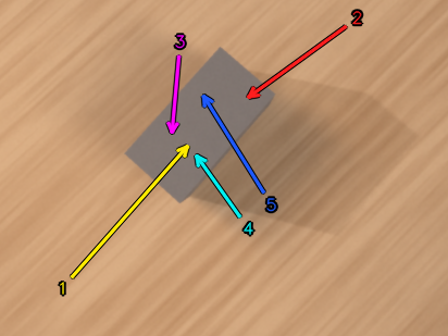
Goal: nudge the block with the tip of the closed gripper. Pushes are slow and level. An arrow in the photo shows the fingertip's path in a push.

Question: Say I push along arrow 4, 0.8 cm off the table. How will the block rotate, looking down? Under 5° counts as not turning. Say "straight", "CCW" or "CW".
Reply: CW

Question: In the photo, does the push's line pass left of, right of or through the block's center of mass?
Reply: Left of it

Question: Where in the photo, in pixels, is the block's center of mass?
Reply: (203, 127)

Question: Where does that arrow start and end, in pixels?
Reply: From (239, 216) to (196, 156)
